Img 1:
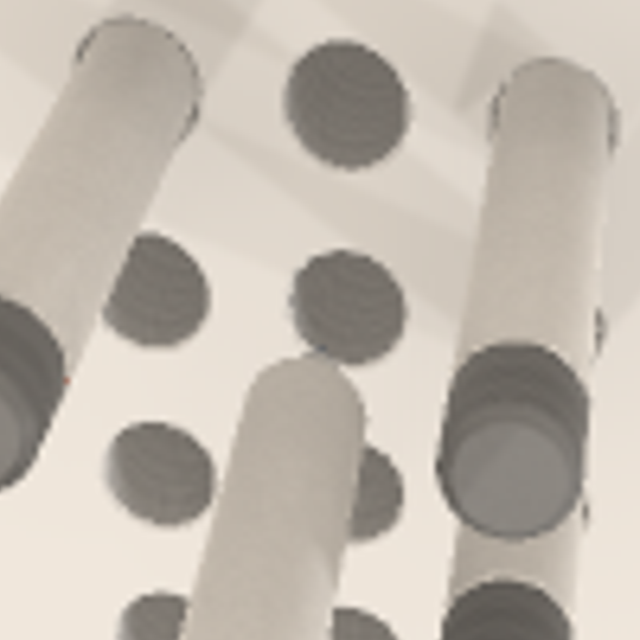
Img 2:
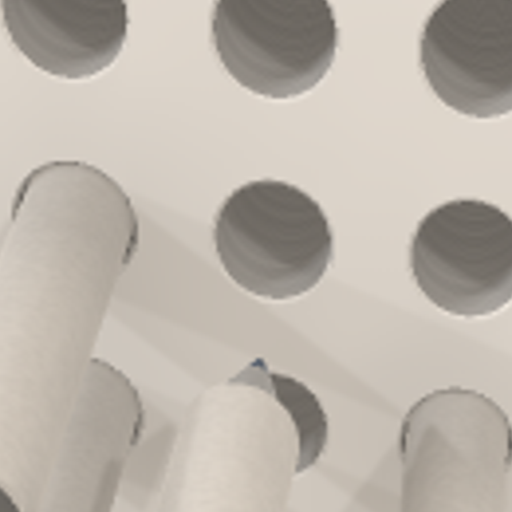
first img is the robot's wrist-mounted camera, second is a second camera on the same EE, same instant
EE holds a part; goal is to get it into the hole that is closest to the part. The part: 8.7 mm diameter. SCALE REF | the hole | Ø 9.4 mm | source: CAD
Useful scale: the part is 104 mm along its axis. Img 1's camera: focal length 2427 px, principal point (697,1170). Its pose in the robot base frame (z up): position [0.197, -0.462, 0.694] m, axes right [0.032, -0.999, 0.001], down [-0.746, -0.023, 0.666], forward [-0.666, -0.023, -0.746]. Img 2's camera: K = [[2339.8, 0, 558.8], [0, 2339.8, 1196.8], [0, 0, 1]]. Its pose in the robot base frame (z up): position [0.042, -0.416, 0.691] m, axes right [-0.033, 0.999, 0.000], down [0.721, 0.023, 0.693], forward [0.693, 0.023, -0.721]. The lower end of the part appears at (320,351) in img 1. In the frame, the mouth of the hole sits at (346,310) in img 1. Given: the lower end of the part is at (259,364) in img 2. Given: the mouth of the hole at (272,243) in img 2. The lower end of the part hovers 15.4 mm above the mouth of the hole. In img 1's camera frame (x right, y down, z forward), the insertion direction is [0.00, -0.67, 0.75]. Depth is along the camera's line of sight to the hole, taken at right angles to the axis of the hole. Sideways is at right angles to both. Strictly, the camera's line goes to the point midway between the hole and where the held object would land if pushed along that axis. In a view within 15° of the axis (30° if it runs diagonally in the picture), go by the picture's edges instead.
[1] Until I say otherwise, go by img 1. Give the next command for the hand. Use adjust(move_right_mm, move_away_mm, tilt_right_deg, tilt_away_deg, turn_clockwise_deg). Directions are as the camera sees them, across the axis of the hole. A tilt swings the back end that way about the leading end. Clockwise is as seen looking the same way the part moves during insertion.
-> adjust(1.1, 2.9, -1, 2, 0)
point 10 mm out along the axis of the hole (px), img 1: (333,361)
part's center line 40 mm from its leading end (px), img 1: (263,600)
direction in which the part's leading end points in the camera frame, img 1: [-0.03, -0.65, 0.76]
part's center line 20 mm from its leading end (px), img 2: (226,493)
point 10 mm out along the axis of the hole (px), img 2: (261,294)
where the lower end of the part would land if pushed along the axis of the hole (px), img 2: (276,282)
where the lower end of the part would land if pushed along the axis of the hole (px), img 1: (342,271)
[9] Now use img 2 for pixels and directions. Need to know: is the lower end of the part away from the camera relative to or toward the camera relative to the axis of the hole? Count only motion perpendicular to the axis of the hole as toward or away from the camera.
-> away
